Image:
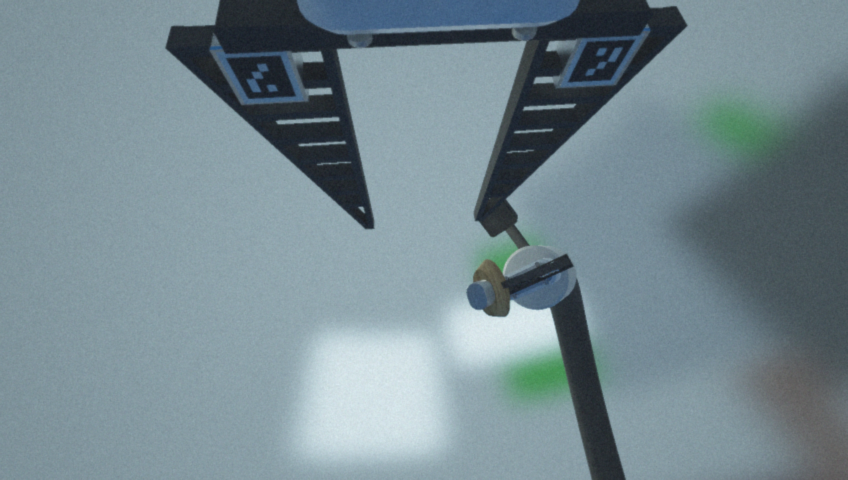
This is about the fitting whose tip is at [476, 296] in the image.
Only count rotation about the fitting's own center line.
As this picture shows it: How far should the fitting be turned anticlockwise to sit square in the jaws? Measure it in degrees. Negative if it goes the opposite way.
+8.9
